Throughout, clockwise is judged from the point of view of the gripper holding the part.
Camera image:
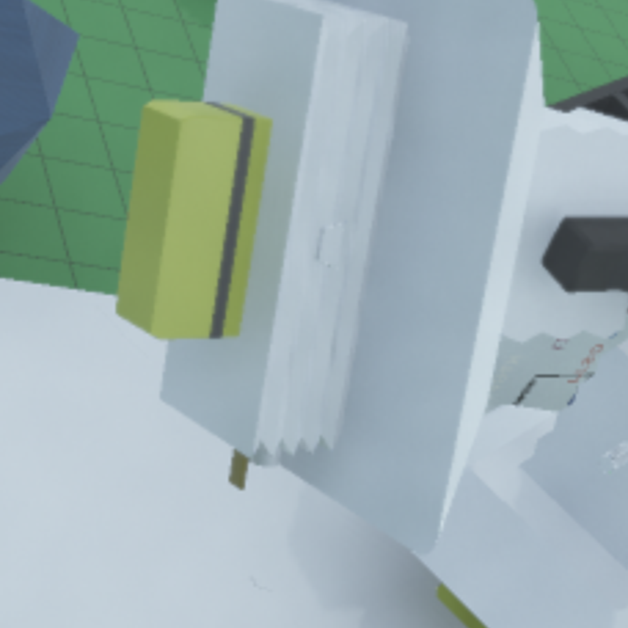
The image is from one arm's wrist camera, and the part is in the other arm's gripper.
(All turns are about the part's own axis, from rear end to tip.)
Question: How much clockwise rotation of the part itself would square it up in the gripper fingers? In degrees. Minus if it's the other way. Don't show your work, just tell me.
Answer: -22
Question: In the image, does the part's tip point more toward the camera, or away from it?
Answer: Toward
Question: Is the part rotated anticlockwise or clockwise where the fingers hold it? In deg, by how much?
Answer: 22° clockwise
